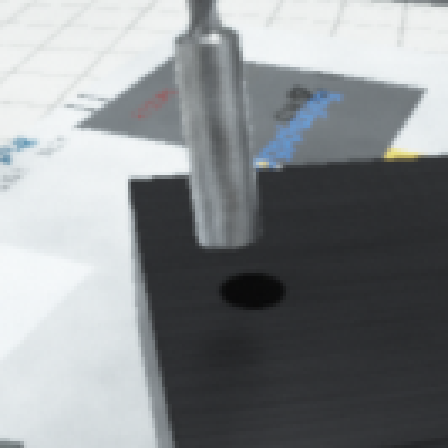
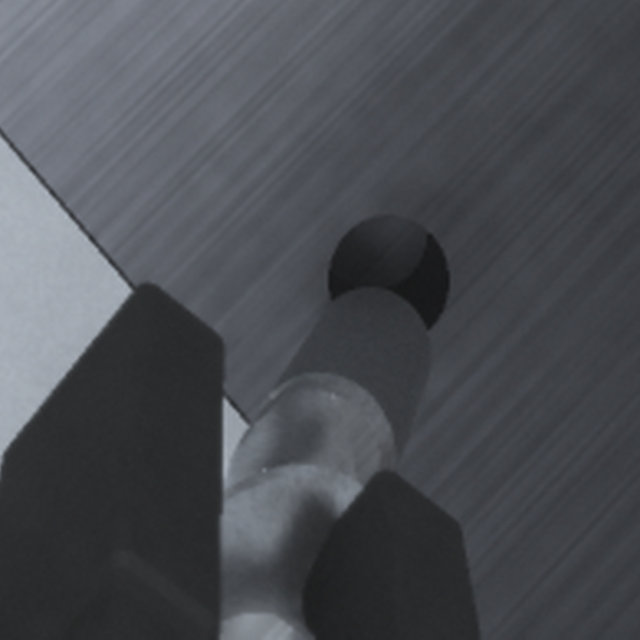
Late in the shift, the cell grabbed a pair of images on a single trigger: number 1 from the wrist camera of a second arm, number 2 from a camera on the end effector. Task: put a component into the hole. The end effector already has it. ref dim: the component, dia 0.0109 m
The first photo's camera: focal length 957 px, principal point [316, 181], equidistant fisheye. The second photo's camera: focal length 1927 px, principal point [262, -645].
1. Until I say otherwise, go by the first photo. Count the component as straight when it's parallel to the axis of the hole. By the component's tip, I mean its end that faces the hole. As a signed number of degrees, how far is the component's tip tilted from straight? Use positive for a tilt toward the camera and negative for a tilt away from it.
+9°
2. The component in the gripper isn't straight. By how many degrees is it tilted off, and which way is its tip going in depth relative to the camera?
9°, tip toward the camera
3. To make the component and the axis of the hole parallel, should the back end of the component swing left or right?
right
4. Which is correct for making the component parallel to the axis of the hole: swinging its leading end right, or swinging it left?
left
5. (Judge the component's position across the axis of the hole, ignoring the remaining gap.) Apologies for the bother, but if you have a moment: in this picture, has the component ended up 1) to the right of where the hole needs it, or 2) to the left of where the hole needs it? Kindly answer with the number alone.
2
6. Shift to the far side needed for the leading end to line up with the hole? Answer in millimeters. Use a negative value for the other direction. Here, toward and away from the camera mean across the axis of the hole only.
1.4
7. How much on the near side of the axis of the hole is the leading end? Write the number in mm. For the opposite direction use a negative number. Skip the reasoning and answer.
1.4
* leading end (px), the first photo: [231, 241]
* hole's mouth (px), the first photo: [252, 290]
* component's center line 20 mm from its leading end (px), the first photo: [216, 128]
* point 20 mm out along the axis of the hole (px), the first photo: [253, 190]
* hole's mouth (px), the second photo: [388, 280]
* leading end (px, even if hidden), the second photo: [373, 350]
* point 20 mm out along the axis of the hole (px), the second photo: [409, 341]
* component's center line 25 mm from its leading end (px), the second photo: [339, 420]
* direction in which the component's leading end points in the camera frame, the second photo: [0.16, 0.27, 0.95]
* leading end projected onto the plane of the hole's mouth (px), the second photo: [364, 316]
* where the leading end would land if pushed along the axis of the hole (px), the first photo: [231, 295]
